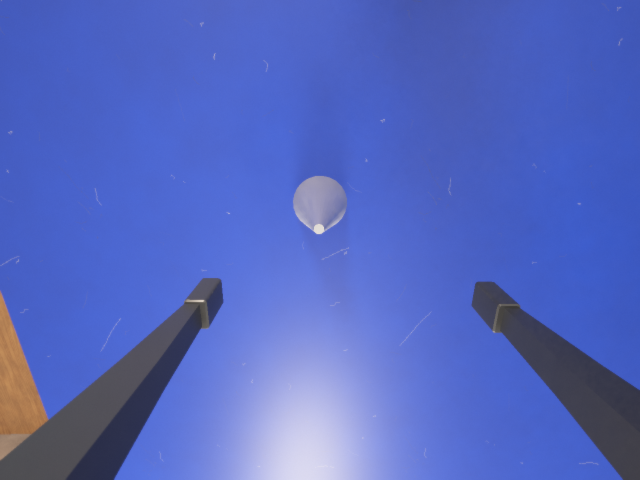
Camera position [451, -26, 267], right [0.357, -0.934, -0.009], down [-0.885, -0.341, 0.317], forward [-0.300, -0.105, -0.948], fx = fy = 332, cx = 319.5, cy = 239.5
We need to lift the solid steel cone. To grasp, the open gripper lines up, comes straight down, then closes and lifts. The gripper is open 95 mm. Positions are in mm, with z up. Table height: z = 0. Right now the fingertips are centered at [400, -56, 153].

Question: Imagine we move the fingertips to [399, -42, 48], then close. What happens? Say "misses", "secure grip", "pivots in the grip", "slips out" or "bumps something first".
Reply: secure grip
